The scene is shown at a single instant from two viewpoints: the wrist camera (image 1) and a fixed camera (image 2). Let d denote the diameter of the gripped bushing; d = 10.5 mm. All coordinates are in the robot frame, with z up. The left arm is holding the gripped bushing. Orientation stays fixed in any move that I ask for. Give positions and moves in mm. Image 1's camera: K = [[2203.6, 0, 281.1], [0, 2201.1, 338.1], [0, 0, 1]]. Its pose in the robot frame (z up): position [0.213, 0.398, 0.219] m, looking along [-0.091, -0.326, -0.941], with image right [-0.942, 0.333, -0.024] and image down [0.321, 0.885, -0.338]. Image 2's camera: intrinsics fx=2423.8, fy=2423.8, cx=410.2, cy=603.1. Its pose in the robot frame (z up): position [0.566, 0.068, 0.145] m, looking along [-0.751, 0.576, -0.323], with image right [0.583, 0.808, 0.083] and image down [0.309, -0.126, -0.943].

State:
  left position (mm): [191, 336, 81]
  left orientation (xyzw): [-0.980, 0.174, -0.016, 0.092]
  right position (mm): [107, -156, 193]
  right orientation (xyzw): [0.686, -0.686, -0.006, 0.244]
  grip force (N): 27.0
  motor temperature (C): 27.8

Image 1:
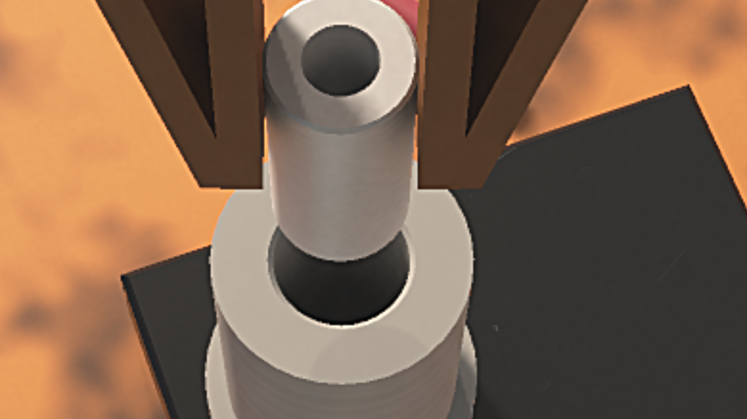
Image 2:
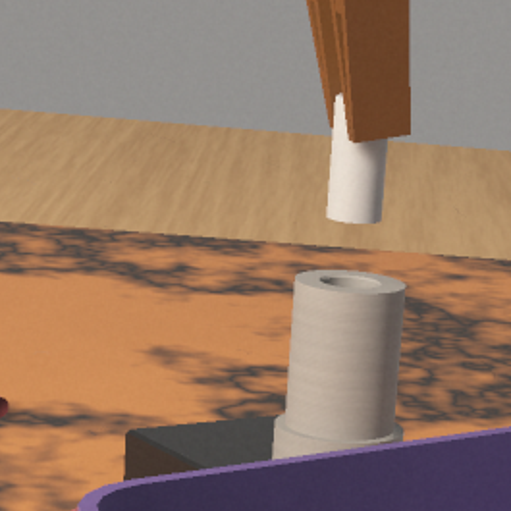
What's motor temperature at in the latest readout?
27.8 C
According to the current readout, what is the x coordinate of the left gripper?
191 mm
